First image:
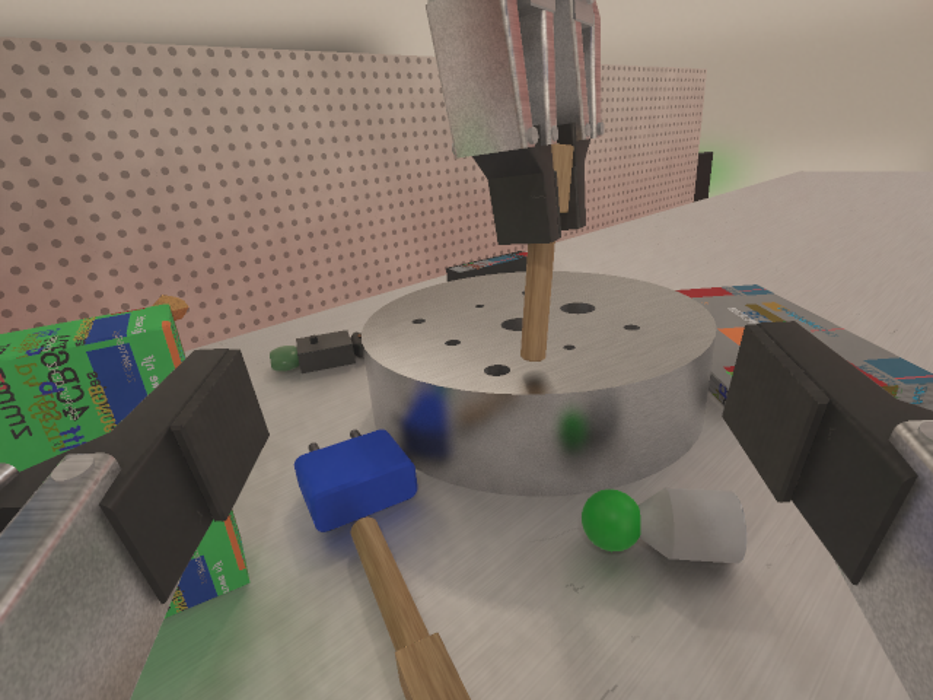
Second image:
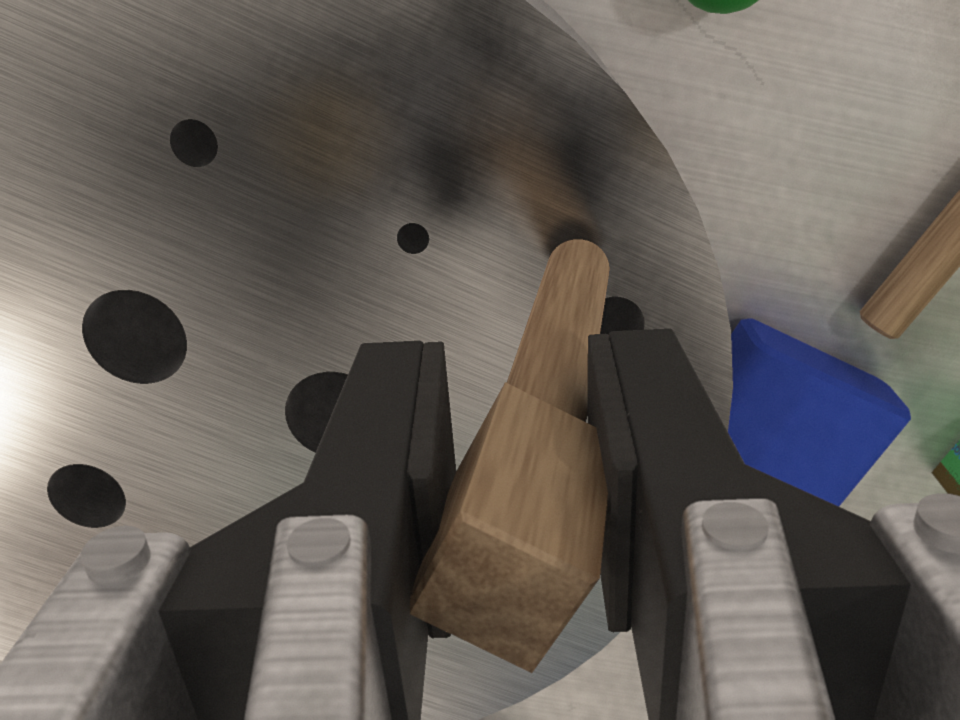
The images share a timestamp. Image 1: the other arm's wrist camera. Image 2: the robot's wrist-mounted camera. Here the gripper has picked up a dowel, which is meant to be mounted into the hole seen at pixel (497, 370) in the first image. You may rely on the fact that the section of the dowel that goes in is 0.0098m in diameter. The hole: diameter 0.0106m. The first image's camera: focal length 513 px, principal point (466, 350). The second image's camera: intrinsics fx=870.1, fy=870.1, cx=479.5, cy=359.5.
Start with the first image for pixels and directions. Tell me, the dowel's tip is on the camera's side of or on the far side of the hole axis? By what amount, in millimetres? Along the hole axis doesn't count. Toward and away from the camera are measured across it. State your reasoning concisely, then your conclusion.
The first image: leading end at (532, 358), hole at (497, 370)
The second image: leading end at (578, 266), hole at (613, 325)
Let g be the gap along the axis, d the offset away from the first image's camera, and s the offset to the right in the first image
s ≈ 14.1 mm
In the first image it looks 3.8 mm out along the axis: 0.9 g + 0.43 d - 0.02 s = 3.8
In the second image it looks -2.7 mm across the axis (right is positive): -0.97 d - 0.23 s = -2.7
Solving: g = 4.8 mm, d = -0.6 mm
=> camera's side, 0.6 mm
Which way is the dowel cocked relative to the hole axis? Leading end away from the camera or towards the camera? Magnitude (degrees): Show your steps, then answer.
If it were straight, the dowel would be seen about 66° from end-on
It's seen about 74° from end-on
Its tail end leans 74 - 66 = 8° away from the camera, so its leading end points towards the camera
=> towards, 8 degrees
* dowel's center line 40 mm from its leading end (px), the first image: (540, 255)
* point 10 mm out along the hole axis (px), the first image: (496, 347)
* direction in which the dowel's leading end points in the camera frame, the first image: [-0.04, 0.96, 0.27]
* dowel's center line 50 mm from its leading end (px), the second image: (539, 424)
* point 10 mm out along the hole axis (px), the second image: (620, 351)
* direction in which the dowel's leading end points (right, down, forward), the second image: [0.18, -0.44, 0.88]
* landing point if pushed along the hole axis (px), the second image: (576, 256)
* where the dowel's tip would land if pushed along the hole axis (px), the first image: (532, 369)
